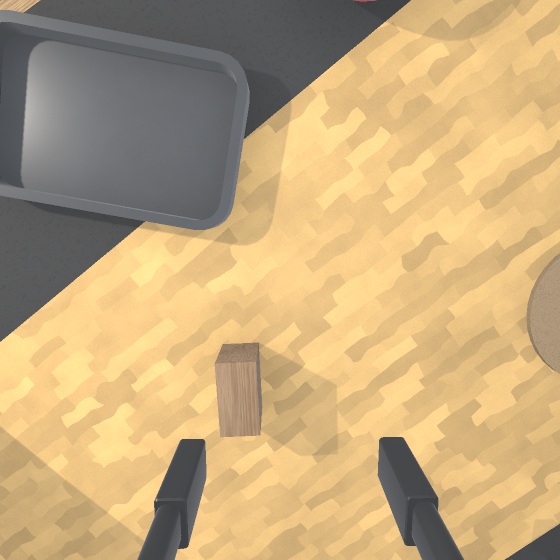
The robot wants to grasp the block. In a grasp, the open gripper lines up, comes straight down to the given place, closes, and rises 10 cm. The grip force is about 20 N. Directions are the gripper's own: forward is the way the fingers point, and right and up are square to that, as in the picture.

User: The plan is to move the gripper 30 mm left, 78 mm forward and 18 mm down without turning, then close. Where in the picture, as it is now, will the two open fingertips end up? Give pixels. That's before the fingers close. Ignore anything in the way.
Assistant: [179, 406] and [293, 405]

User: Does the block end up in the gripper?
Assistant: No.

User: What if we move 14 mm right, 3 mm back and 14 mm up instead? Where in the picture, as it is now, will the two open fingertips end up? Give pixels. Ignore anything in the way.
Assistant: [240, 429] and [418, 428]

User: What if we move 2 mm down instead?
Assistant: [206, 464] and [377, 462]
